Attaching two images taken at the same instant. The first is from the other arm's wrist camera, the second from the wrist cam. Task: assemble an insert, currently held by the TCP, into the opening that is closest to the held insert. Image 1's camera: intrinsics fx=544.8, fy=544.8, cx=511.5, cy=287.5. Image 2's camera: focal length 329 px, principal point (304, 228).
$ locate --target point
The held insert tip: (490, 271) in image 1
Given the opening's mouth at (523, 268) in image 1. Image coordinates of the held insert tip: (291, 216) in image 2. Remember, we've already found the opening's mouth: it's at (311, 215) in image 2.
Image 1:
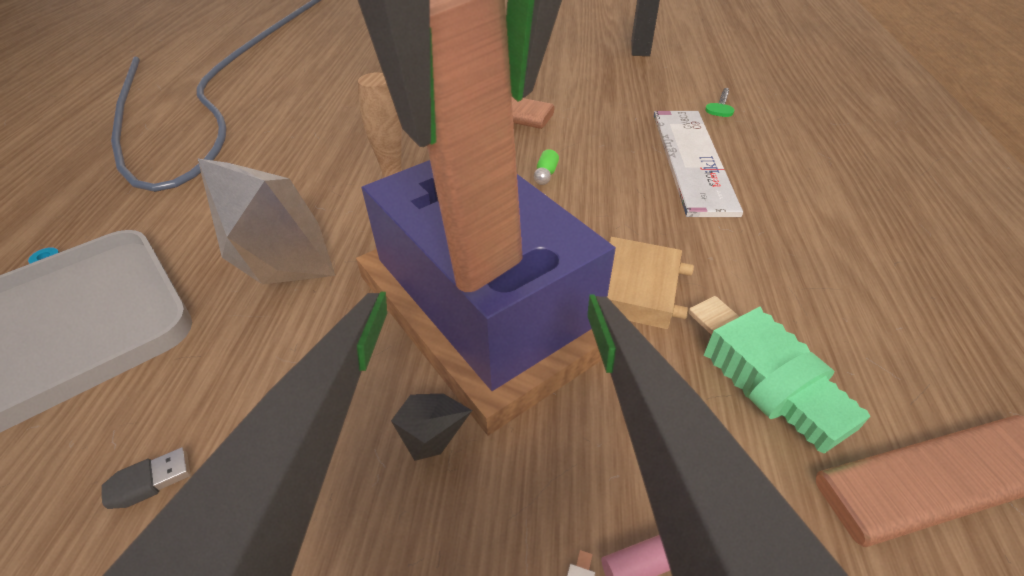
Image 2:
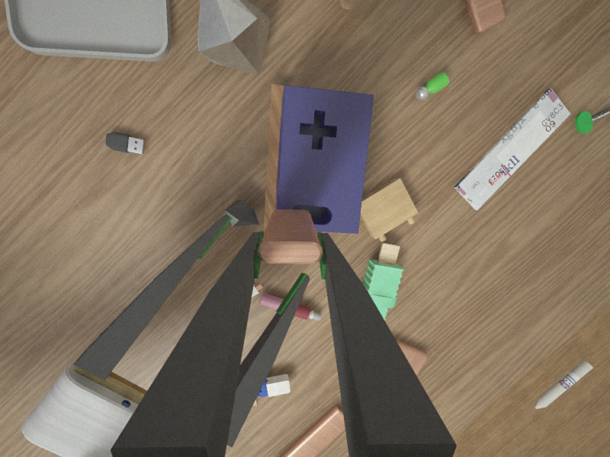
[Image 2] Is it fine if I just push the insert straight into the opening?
No. Tilt the insert's rear end 4° to the right, pivoting on its tip. Roll it 3° clockwise, as seen from its rear end. Shift the insert 15.9 mm to the right. Then slide it straight in.
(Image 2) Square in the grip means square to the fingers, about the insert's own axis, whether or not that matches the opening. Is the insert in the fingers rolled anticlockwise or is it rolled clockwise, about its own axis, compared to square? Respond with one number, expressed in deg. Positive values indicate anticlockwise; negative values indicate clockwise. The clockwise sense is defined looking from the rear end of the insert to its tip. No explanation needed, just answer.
0
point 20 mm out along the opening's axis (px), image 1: (523, 229)
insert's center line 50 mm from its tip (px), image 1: (474, 156)
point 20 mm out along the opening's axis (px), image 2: (314, 220)
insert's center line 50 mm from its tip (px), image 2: (290, 230)
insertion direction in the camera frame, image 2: [-0.11, -0.21, 0.97]
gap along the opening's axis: 8.3 mm
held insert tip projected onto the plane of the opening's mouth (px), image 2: (290, 214)
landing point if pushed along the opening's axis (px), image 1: (490, 286)
